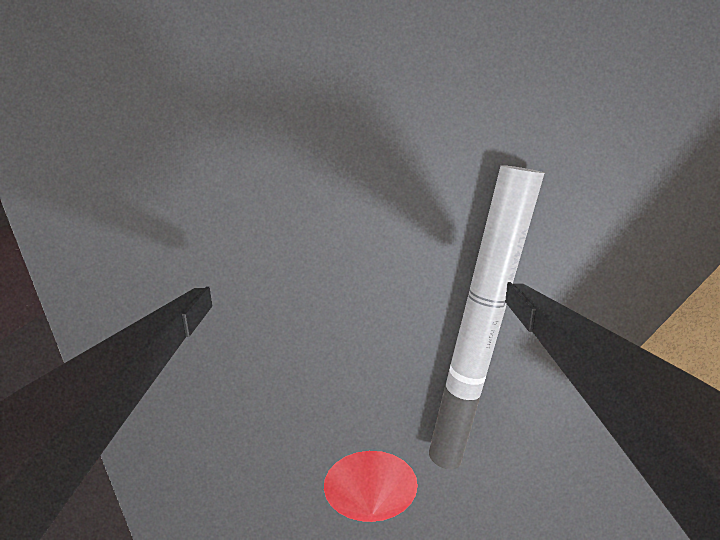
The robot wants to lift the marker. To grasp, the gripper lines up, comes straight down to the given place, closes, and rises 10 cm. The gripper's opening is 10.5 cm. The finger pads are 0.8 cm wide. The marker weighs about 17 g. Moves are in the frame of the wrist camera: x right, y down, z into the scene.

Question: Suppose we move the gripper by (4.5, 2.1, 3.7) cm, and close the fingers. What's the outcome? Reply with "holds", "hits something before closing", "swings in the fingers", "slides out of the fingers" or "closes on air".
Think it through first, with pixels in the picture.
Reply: Open fingertips: (341, 337) and (577, 334)
Their height above the table: 0.5 cm
Way in: clear.
The fingers overlap it by 1.1 cm from their tips.
Width at the pads: 1.6 cm
Once gripped, the pads press on it about 5° from head-on.
Weight: about 17 g
Center of mass: (478, 332), 0.3 cm horizontally from the middle of where it's gripped
The pads can hold that.
Answer: holds
